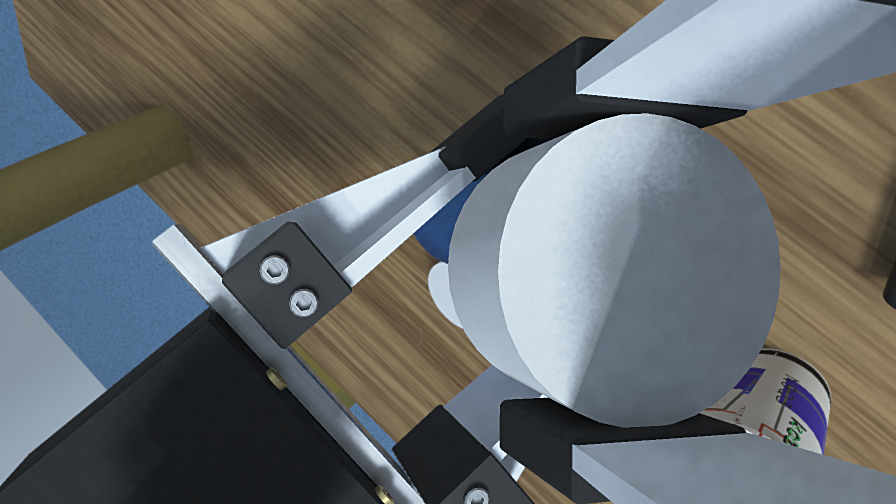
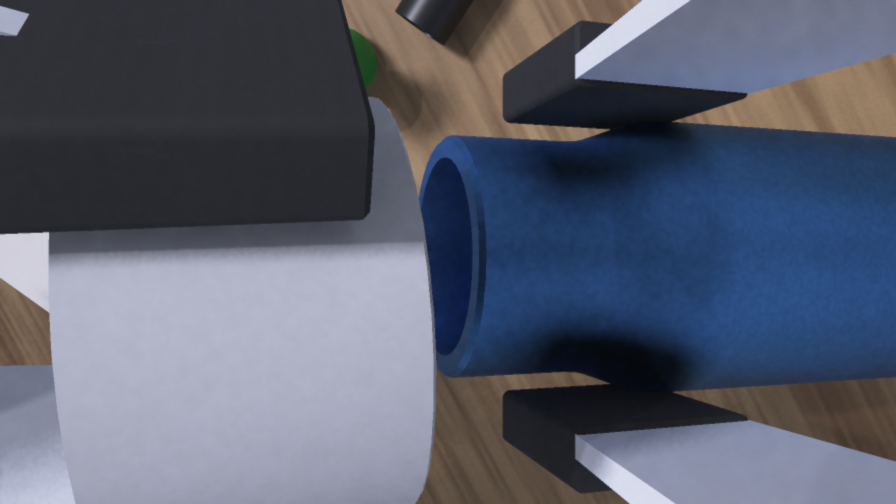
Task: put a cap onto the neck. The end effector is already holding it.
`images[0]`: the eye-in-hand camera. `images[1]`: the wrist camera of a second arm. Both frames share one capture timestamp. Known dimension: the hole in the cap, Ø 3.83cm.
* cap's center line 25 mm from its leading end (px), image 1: (642, 270)
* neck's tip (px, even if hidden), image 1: (637, 195)
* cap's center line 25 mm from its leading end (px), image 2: (128, 322)
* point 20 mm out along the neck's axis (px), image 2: (307, 256)
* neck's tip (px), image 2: (441, 256)
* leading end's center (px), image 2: (381, 299)
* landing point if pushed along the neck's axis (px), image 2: (504, 297)
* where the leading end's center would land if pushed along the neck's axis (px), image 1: (532, 261)
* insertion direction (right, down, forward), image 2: [0.96, 0.00, 0.28]
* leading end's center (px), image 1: (566, 266)
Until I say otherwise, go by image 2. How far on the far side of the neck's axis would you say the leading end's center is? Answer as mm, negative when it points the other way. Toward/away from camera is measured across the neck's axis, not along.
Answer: -26
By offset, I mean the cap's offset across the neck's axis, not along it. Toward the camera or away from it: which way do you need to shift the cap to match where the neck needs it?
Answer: Away
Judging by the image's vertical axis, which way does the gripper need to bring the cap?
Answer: Up
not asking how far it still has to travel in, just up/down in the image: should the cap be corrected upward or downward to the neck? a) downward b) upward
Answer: b
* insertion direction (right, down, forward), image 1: [-0.30, -0.05, 0.95]
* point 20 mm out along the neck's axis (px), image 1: (702, 192)
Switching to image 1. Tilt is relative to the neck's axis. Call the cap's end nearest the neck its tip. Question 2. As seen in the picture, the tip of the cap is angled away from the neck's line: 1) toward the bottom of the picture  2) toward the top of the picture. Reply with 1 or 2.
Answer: 1
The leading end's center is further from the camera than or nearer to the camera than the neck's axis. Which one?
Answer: nearer
